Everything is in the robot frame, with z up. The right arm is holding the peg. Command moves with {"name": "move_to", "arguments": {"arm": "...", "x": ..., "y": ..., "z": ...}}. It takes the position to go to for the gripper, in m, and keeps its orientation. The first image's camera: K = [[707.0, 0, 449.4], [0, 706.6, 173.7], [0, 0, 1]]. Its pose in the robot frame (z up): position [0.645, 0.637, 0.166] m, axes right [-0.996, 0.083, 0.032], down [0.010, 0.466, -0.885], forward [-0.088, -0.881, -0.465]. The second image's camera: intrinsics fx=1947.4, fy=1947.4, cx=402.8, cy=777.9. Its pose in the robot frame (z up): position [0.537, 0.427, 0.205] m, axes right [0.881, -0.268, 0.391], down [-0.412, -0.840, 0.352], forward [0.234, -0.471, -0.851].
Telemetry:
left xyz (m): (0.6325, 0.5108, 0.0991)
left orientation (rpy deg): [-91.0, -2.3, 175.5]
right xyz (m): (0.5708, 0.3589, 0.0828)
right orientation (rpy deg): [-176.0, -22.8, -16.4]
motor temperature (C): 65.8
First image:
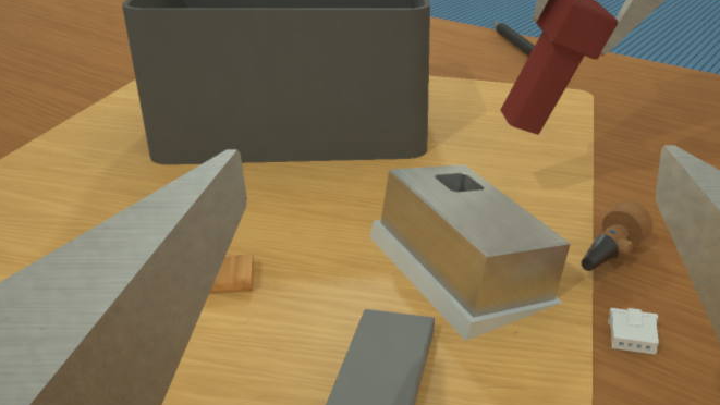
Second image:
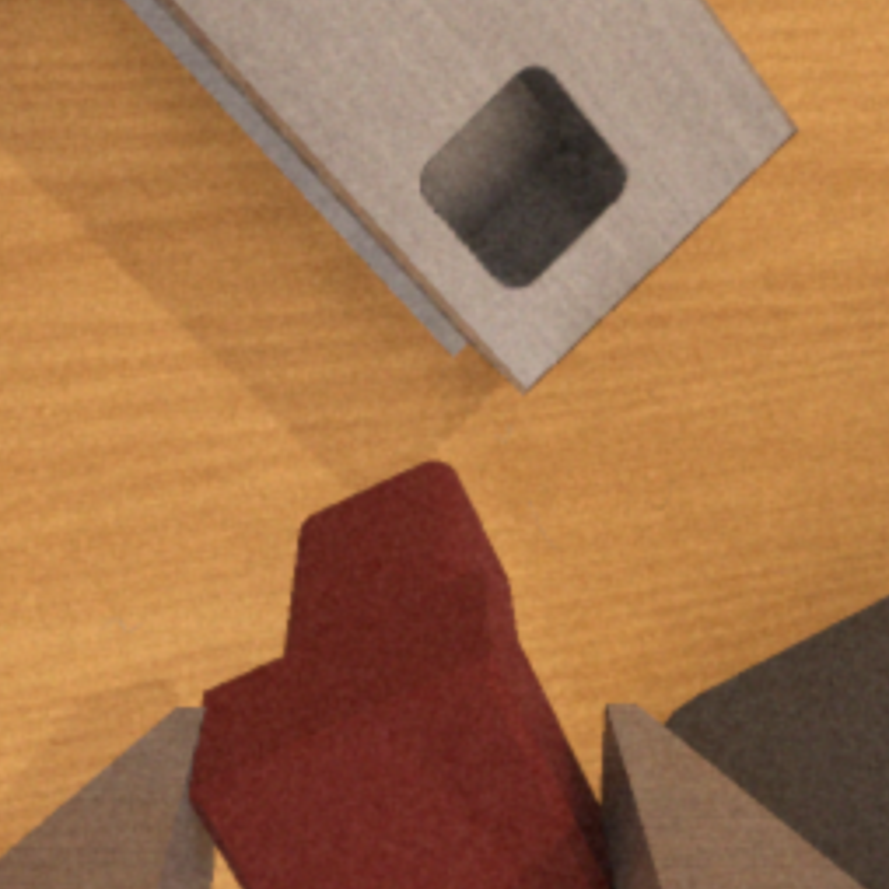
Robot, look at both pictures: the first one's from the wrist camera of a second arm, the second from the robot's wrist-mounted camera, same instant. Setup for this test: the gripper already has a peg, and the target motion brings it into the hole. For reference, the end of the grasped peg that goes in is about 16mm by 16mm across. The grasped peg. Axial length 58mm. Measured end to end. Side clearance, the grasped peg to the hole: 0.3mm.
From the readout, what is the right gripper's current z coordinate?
0.0828
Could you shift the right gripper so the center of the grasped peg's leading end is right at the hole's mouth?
{"name": "move_to", "arguments": {"arm": "right", "x": 0.5988, "y": 0.3836, "z": 0.0666}}
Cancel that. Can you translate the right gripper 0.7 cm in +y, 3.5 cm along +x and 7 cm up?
{"name": "move_to", "arguments": {"arm": "right", "x": 0.6058, "y": 0.3659, "z": 0.1528}}
